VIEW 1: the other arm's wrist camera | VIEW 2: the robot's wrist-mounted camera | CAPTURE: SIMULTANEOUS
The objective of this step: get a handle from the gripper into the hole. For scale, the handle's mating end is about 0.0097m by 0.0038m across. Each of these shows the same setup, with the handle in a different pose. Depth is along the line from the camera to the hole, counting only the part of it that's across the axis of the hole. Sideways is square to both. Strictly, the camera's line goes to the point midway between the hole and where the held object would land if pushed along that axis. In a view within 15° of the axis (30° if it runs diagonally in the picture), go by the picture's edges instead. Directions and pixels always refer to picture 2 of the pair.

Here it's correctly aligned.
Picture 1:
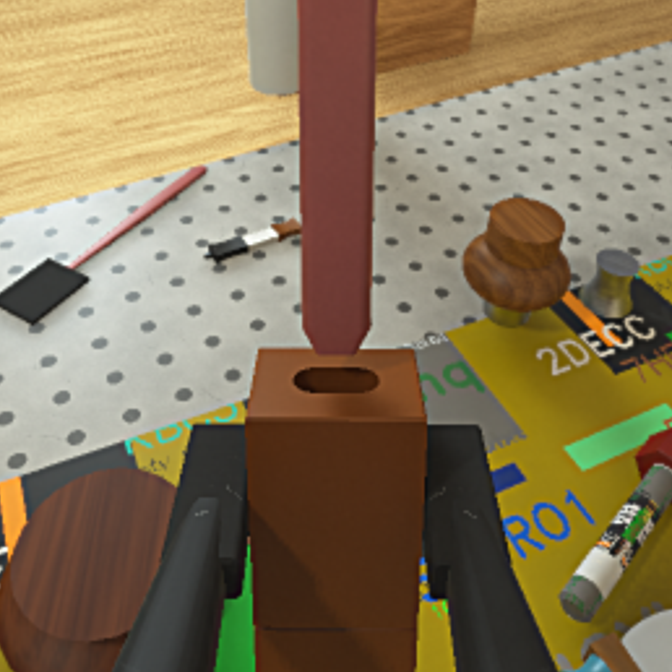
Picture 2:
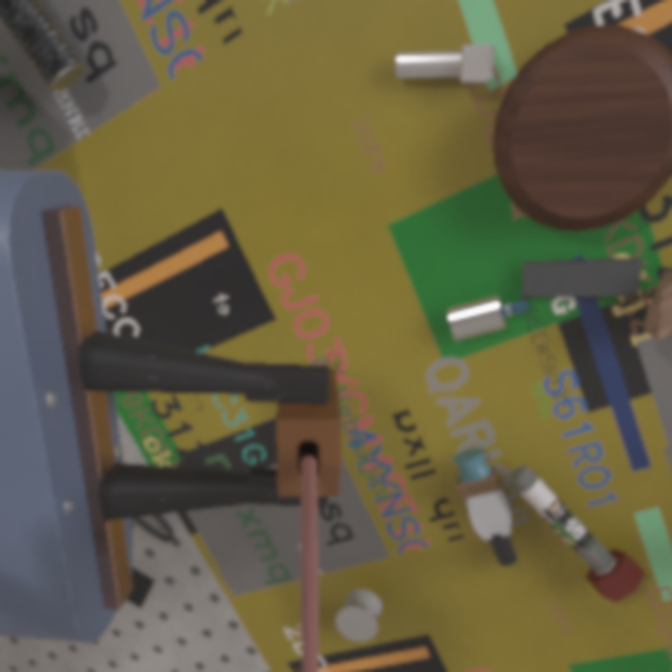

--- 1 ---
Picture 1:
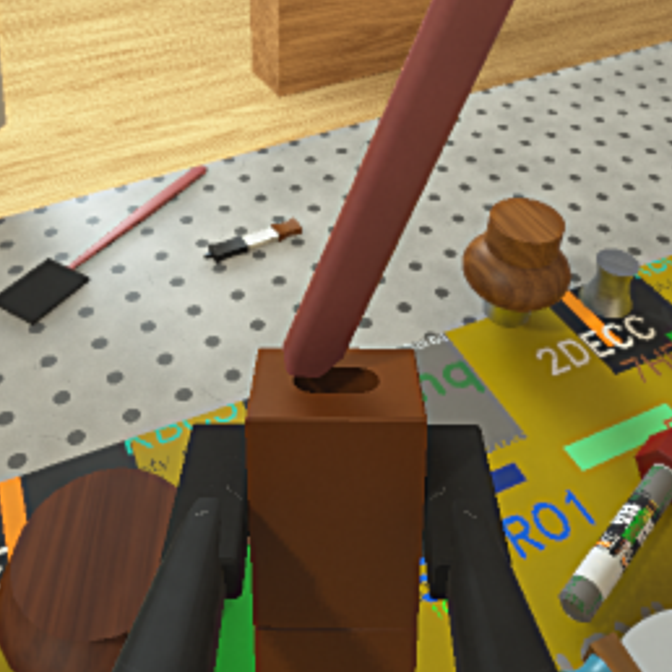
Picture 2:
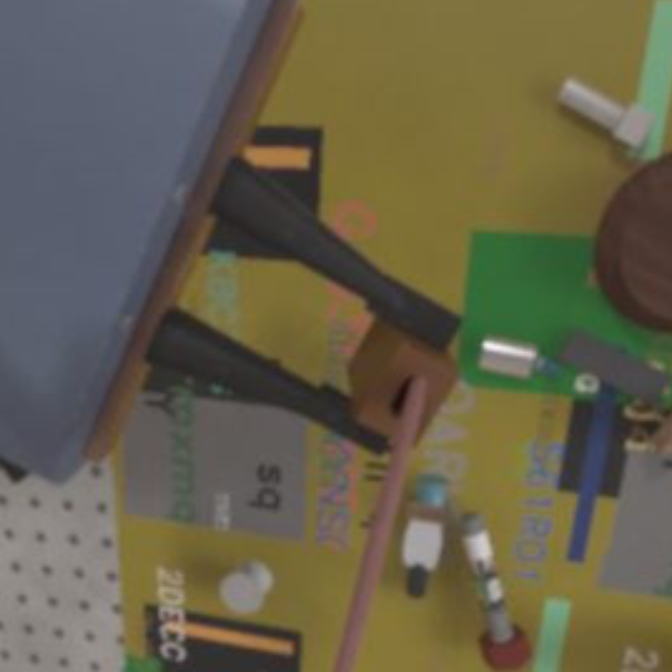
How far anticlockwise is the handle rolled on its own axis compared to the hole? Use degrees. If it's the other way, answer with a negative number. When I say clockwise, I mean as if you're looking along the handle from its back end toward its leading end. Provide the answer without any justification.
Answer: 24
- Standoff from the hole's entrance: 1.1 mm
